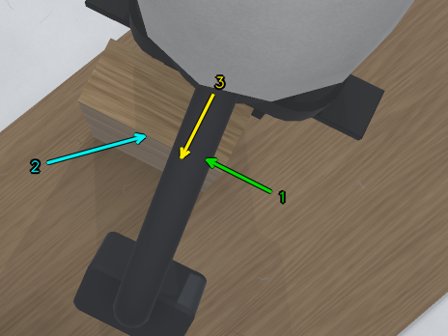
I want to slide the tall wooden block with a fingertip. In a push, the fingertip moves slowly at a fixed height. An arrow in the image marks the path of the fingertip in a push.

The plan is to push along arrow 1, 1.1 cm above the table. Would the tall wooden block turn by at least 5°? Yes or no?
No

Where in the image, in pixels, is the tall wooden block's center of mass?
(162, 124)

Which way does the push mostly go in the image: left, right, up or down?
left

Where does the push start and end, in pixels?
From (270, 191) to (207, 159)
